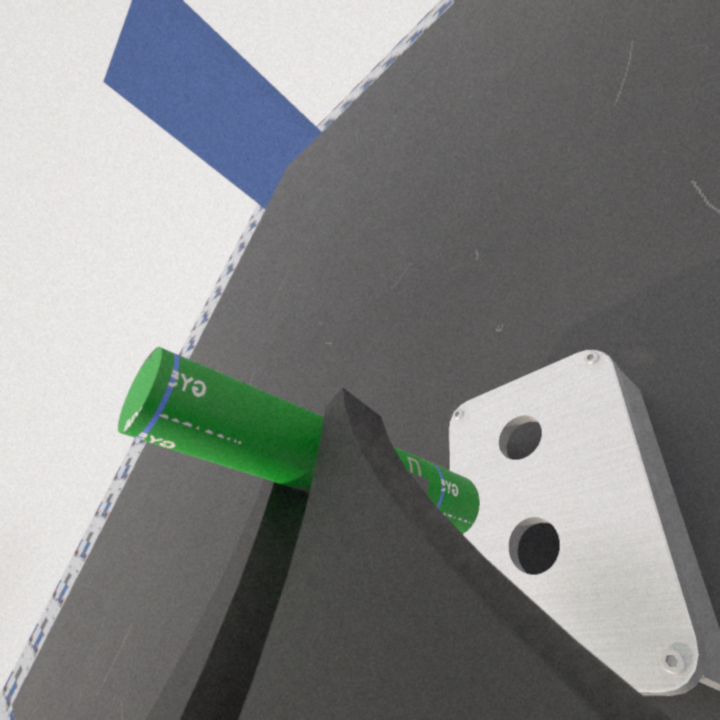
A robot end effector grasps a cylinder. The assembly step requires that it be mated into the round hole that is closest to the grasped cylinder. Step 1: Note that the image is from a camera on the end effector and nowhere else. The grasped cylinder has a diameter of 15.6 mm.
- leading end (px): (454, 505)
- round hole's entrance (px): (533, 545)
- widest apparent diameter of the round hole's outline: 58 px
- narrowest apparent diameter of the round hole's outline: 52 px
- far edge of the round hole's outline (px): (511, 533)
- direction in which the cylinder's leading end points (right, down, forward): [0.75, 0.39, 0.53]
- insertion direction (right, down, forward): [0.73, 0.49, 0.48]
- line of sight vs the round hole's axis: 34°
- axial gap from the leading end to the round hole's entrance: 36.5 mm
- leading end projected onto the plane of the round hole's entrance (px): (532, 548)

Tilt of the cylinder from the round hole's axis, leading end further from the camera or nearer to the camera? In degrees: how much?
3° further

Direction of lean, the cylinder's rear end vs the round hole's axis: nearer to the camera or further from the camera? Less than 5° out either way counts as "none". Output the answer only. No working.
none

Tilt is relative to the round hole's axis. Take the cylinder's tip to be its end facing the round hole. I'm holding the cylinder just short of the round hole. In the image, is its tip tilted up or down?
Up

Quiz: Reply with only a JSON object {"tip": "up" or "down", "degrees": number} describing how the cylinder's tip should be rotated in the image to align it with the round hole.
{"tip": "down", "degrees": 6}

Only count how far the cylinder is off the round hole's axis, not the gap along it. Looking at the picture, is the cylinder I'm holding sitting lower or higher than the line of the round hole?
lower

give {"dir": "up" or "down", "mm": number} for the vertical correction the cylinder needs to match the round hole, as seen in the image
{"dir": "up", "mm": 0.9}
